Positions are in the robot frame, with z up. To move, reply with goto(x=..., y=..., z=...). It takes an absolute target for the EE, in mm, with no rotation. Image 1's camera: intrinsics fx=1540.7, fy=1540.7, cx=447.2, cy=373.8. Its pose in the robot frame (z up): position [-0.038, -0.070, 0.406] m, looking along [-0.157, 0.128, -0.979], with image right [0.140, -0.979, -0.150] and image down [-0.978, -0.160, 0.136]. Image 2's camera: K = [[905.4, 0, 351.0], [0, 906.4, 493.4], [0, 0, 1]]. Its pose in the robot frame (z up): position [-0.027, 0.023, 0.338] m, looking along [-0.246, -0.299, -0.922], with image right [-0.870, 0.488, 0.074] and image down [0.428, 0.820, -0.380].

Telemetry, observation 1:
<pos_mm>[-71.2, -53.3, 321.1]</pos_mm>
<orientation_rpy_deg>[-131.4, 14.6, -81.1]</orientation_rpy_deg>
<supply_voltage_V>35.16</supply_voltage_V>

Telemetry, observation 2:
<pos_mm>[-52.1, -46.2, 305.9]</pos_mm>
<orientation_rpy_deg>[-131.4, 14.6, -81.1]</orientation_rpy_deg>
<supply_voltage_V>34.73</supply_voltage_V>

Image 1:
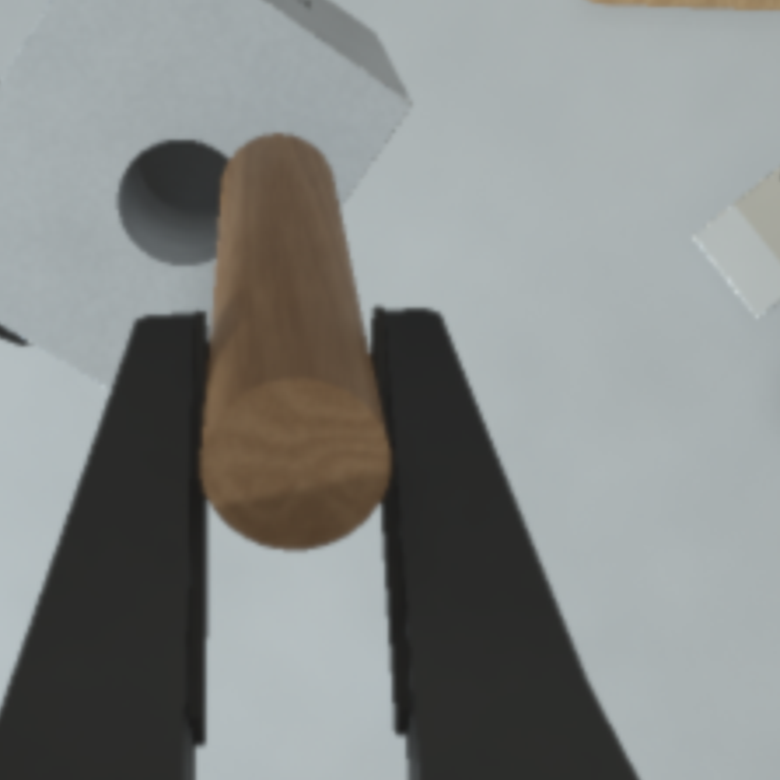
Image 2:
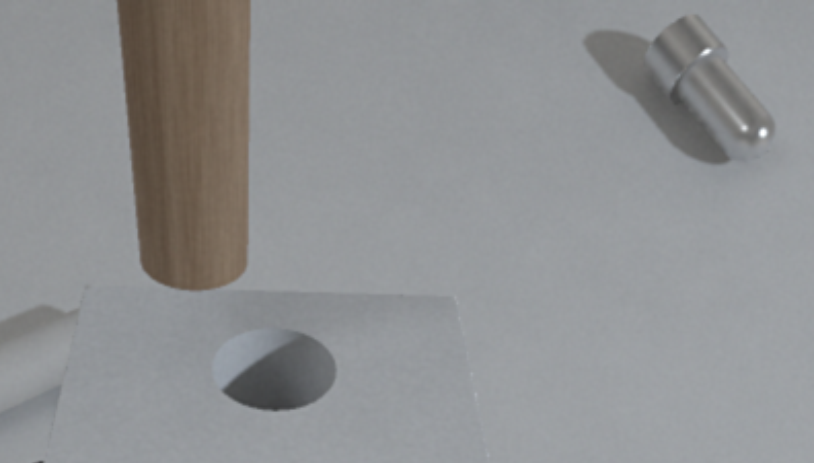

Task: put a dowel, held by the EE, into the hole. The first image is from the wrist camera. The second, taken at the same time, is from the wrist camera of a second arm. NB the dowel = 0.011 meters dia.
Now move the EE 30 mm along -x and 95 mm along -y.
goto(x=-82.1, y=-141.2, z=305.9)

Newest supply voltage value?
34.73 V
